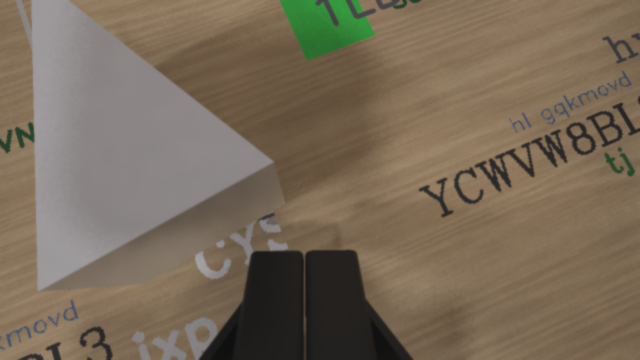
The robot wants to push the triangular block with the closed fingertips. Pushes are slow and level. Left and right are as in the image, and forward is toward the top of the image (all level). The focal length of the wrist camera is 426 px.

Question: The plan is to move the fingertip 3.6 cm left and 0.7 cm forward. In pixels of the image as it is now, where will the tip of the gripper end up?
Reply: [122, 233]

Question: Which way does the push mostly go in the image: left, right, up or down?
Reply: left

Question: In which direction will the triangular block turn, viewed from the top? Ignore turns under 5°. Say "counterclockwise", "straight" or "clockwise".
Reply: clockwise

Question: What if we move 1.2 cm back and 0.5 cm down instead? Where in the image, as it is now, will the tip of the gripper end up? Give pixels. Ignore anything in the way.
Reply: [303, 330]

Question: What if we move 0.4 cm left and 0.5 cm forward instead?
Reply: [284, 243]
